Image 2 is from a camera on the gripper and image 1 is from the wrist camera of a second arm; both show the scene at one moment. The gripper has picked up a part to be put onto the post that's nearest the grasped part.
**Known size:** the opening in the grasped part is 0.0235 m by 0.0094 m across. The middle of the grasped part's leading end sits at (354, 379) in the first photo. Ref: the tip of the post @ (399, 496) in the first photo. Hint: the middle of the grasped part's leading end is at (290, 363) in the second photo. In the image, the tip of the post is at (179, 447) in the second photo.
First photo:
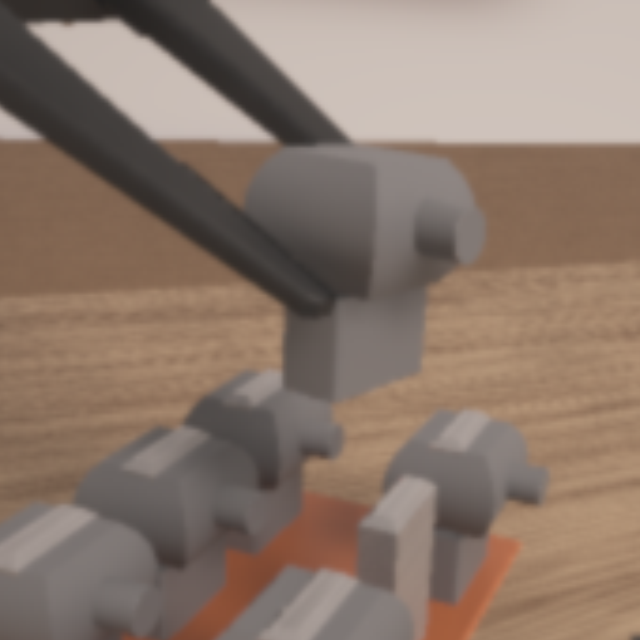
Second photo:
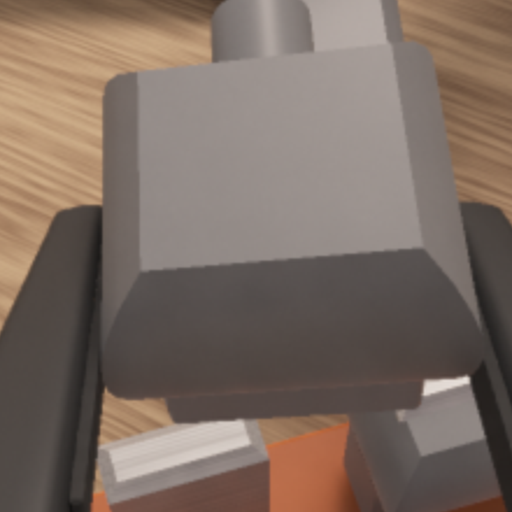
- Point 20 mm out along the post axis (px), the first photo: (404, 408)
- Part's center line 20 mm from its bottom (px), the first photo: (360, 273)
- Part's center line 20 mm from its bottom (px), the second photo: (282, 278)
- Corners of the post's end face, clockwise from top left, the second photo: (109, 451), (240, 414), (250, 444), (117, 482)
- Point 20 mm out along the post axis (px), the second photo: (168, 388)
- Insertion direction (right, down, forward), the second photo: [0.11, 0.50, 0.86]
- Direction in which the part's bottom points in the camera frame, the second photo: [0.17, 0.48, 0.86]
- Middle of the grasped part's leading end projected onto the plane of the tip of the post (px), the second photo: (286, 457)
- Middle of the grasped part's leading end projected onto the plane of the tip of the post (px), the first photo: (349, 519)
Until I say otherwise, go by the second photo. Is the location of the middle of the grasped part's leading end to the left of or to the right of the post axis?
Right
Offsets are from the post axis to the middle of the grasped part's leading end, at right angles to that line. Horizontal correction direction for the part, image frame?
left
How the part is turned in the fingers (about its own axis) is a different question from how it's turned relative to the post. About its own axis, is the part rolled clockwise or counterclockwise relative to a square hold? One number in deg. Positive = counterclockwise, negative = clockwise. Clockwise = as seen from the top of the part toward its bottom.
2
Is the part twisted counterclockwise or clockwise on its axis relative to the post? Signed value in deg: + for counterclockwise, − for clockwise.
-14
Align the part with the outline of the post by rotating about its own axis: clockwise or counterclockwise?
Counterclockwise
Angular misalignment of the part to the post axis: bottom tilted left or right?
Right
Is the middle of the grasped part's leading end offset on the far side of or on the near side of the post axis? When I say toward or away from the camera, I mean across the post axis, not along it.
Near side
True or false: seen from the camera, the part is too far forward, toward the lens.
True
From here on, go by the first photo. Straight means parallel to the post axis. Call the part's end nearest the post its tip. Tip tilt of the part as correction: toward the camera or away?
As correction, the tip should be tilted 3° away from the camera.
